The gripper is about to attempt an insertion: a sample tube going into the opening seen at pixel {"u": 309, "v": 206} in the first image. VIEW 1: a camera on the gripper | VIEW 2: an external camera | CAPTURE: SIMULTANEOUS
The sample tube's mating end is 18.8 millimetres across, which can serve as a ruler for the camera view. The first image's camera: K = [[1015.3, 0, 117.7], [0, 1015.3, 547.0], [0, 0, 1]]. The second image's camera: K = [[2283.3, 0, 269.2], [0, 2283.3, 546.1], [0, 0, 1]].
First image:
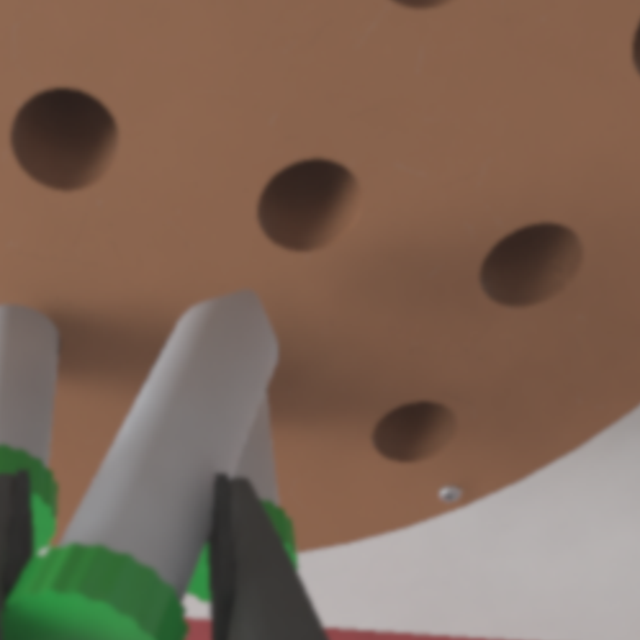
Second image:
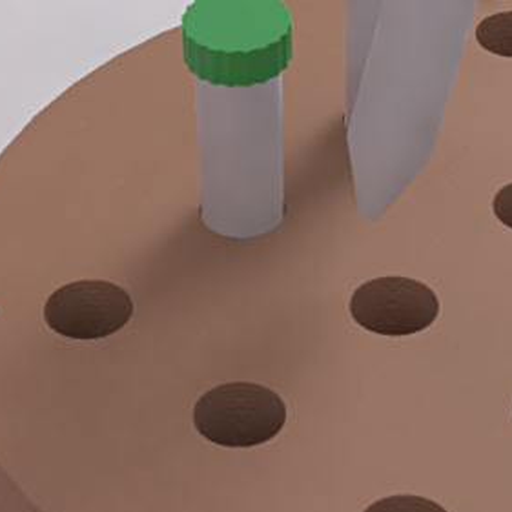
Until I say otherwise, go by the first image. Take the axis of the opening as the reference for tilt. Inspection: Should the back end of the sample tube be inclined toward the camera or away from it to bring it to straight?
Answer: The back end should be inclined 10° away from the camera.
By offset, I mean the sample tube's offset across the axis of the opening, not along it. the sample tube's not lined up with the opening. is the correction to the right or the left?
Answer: to the right
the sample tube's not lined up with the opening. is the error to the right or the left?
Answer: to the left
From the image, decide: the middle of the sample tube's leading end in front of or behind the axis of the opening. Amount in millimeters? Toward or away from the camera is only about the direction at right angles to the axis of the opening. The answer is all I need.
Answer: Behind, 9.1 mm
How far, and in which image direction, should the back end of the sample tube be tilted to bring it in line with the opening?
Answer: 15° to the right
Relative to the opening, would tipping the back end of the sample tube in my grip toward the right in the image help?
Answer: Yes
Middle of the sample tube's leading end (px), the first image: [247, 300]
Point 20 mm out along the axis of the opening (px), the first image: [321, 270]
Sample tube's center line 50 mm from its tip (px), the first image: [173, 459]
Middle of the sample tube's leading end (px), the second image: [369, 215]
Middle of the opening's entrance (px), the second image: [394, 305]
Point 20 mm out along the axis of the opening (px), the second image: [396, 234]
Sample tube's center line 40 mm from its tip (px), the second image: [417, 46]
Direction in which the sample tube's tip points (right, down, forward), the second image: [-0.23, 0.80, 0.56]
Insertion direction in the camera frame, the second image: [0.02, 0.67, 0.74]
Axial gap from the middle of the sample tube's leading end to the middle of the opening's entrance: 12.3 mm
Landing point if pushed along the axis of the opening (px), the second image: [368, 258]
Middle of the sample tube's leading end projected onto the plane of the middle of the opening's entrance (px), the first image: [243, 261]
